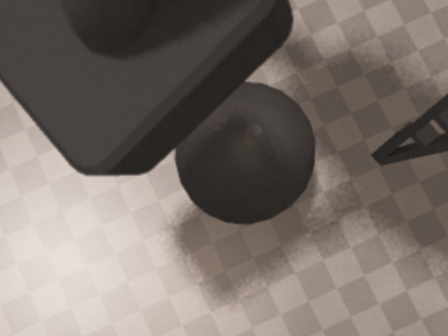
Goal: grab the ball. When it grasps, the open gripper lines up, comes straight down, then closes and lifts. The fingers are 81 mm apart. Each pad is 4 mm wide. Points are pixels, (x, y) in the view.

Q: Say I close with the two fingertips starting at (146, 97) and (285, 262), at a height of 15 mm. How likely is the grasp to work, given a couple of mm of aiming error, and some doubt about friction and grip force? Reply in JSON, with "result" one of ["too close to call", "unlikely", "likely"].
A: {"result": "too close to call"}
